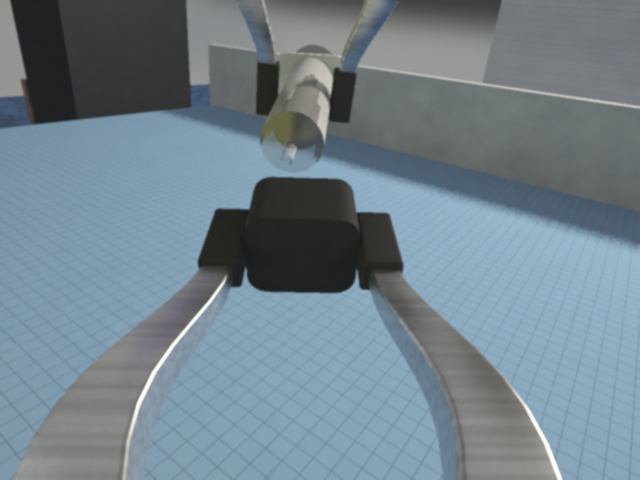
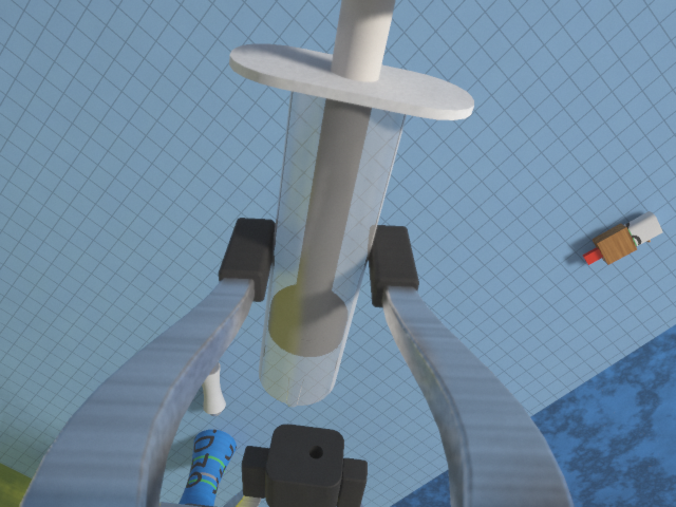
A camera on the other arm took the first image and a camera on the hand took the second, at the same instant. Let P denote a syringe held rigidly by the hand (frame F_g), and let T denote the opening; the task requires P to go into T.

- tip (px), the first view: (286, 160)
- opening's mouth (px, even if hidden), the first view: (315, 216)
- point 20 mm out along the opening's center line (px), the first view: (315, 176)
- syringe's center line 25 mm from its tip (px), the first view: (296, 128)
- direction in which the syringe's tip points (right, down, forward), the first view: [-0.07, 0.57, -0.82]
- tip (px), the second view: (291, 402)
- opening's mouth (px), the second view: (316, 452)
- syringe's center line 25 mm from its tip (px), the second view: (304, 337)
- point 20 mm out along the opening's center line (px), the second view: (320, 412)
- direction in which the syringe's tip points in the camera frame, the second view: [-0.18, 0.80, 0.57]
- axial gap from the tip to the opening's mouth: 25.7 mm
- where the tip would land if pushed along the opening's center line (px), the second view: (288, 455)
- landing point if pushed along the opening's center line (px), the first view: (281, 207)

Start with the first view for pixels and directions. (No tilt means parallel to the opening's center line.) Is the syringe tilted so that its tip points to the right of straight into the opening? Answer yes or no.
no

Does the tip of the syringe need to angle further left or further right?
Further right

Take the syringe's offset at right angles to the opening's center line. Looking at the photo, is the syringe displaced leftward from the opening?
Yes

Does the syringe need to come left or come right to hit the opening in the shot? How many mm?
Right, 8.1 mm

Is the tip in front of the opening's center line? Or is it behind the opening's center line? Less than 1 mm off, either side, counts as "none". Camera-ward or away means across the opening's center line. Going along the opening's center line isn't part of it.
in front

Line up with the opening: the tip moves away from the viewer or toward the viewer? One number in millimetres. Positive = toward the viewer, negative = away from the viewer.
-1.8

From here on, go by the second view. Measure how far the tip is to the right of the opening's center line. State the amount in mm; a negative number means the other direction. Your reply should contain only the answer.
-8.2
